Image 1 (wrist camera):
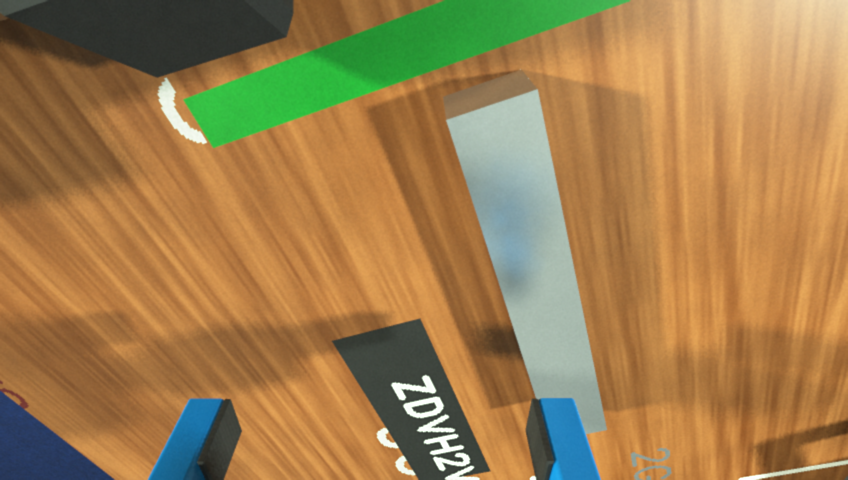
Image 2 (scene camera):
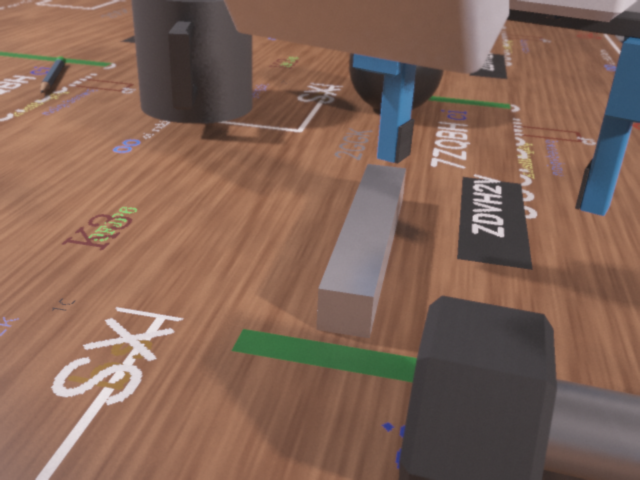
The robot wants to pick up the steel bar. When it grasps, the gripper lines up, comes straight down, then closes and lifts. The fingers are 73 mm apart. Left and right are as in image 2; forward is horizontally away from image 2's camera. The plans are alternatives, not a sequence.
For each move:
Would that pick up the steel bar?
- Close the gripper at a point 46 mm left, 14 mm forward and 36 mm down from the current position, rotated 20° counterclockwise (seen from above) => Yes
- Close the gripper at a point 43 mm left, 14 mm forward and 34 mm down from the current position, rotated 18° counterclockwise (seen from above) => Yes
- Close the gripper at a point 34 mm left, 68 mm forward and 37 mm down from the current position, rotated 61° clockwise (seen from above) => No
